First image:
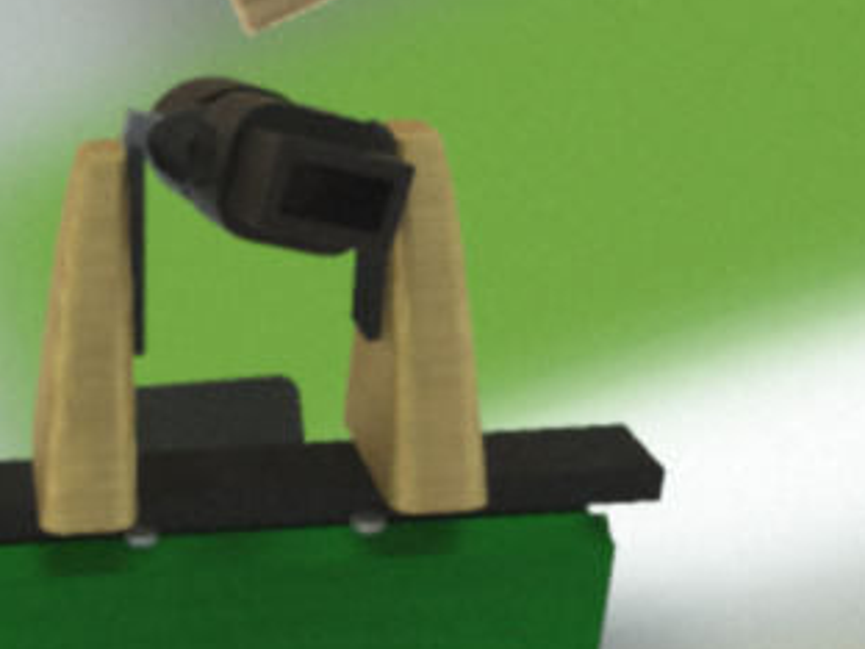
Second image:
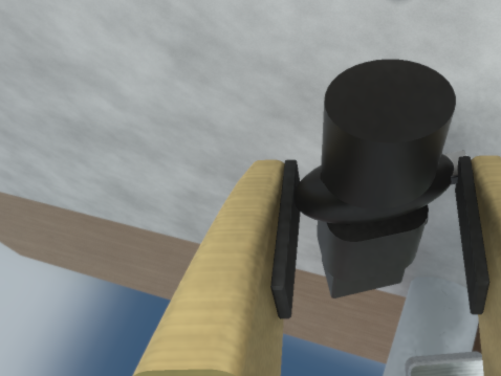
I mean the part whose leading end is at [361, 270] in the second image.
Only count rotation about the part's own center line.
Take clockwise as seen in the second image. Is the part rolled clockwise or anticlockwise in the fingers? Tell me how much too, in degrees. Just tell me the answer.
anticlockwise, 15°
